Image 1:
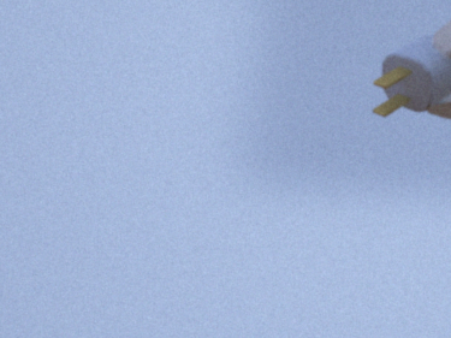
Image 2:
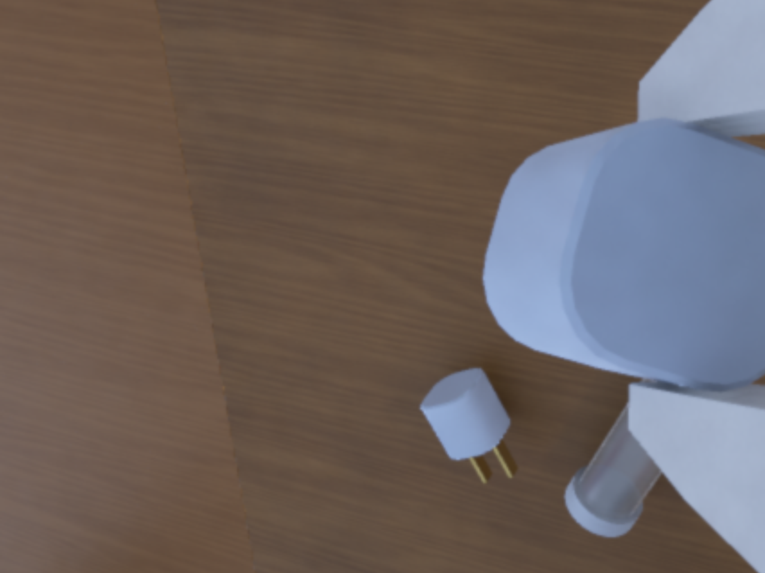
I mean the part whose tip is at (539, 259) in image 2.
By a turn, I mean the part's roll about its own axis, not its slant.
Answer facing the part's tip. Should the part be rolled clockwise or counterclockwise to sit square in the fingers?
Clockwise
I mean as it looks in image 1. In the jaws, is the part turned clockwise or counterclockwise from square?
Counterclockwise
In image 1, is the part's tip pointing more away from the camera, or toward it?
Toward
